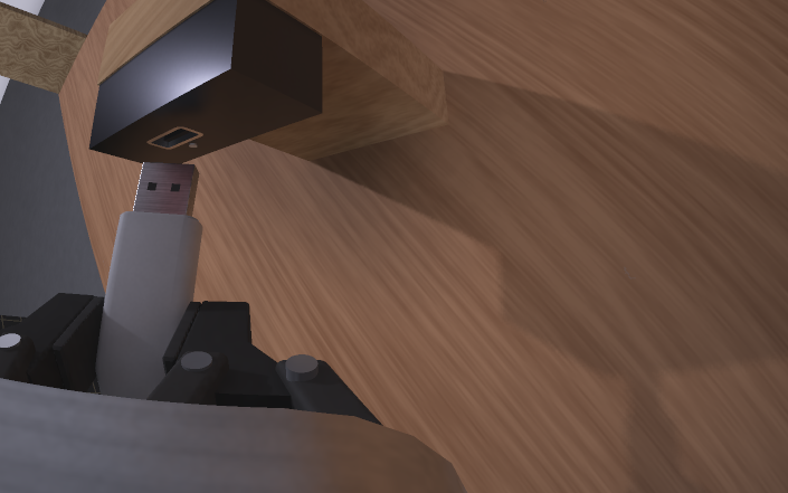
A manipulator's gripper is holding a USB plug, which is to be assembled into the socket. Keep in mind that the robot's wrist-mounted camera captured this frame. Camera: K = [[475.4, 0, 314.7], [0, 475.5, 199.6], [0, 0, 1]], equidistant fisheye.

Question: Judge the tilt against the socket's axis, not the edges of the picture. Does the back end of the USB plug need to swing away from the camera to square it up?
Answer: Yes
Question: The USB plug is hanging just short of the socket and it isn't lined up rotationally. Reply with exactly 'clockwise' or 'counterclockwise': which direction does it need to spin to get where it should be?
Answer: counterclockwise
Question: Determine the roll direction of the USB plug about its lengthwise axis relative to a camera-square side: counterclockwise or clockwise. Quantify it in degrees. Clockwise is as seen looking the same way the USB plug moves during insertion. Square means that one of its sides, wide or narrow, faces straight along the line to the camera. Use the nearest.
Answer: counterclockwise, 20°
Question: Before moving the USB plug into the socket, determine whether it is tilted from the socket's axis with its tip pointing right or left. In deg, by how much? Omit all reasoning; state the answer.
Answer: right, 6°
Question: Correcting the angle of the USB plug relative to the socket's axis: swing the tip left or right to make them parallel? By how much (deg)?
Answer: left, 6°
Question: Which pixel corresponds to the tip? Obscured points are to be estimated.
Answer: (171, 167)
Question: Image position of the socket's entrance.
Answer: (174, 138)
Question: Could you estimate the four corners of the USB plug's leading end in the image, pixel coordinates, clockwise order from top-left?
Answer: (142, 161), (195, 163), (199, 173), (149, 170)
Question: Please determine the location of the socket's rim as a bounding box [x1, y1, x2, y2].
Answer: [150, 127, 199, 147]
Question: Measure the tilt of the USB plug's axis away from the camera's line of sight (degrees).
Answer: 66°
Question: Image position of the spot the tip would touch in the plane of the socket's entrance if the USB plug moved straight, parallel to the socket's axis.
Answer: (174, 138)
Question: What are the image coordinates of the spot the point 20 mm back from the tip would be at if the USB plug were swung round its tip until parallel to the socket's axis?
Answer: (165, 259)
